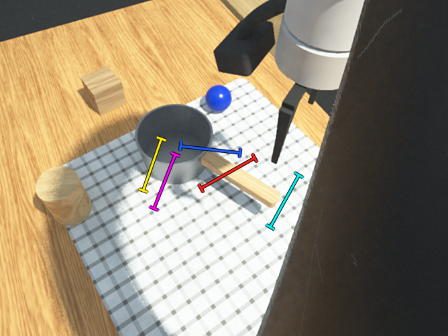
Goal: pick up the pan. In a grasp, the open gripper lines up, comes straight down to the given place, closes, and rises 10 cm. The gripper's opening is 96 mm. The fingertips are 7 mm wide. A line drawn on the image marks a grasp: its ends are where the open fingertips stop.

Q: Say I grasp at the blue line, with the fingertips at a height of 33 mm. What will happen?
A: It's held firmly, and lifts cleanly.
